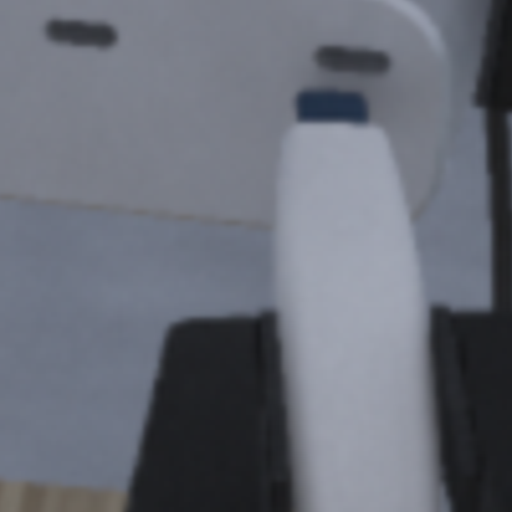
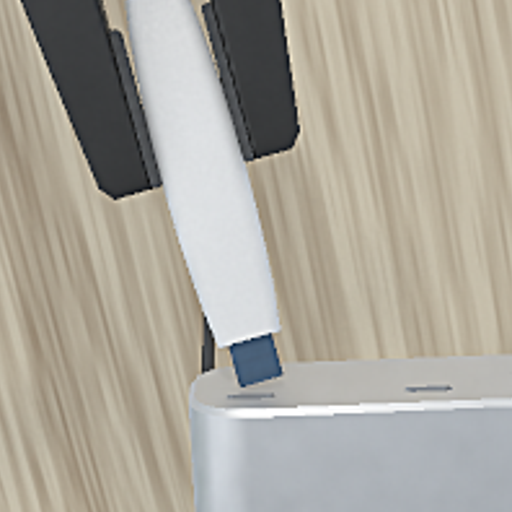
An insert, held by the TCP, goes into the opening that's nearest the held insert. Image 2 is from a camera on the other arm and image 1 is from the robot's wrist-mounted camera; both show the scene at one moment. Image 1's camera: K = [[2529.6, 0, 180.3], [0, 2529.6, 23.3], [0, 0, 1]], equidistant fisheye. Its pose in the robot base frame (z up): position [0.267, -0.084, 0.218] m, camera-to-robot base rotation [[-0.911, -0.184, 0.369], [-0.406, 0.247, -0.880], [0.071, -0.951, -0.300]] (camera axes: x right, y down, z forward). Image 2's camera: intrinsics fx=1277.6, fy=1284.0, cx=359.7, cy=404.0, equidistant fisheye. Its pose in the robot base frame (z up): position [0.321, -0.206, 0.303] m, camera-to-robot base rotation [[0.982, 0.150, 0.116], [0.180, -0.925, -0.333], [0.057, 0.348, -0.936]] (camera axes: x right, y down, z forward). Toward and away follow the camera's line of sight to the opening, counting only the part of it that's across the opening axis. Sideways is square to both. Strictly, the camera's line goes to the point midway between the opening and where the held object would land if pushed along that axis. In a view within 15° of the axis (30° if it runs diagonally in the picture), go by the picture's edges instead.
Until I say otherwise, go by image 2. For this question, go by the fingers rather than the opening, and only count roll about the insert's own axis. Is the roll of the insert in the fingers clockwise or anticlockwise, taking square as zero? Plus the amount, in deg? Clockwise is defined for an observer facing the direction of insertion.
5 deg clockwise
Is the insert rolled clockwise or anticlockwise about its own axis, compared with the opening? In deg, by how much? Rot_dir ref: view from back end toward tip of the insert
5 deg clockwise
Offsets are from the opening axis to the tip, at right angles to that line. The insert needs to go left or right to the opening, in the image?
Left
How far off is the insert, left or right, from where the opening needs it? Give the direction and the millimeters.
1.5 mm right
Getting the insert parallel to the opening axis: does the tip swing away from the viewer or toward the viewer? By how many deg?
17 deg away
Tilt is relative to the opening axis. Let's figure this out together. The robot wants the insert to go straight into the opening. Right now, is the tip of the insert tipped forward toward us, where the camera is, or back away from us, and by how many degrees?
Forward toward us, 17 degrees.
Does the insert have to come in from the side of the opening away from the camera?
Yes
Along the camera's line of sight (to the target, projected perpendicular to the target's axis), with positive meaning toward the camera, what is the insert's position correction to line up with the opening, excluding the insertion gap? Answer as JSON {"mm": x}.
{"mm": 3.0}
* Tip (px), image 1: (330, 98)
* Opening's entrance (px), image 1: (353, 60)
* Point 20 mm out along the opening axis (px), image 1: (305, 160)
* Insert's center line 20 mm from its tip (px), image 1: (347, 274)
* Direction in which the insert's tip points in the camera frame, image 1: [-0.01, -0.60, 0.80]
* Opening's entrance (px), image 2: (250, 396)
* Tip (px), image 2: (261, 381)
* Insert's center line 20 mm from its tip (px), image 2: (217, 225)
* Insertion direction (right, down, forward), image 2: [0.01, 0.96, 0.29]
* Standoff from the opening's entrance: 0.9 mm
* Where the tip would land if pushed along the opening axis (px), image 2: (262, 388)
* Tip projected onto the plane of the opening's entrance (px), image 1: (332, 94)
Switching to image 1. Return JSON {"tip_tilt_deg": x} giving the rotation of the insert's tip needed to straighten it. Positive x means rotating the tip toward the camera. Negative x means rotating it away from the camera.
{"tip_tilt_deg": -11}
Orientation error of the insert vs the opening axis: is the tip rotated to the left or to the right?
Left
